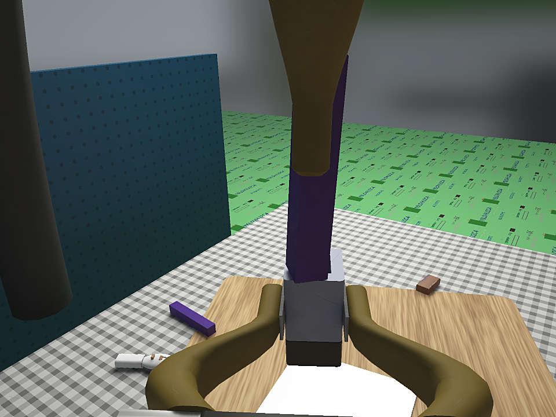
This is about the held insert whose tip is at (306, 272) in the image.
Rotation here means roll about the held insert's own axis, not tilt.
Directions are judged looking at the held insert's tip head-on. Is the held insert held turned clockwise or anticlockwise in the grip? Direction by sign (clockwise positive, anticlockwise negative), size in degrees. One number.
+18.7

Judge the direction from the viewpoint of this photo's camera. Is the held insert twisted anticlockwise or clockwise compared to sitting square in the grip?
Anticlockwise
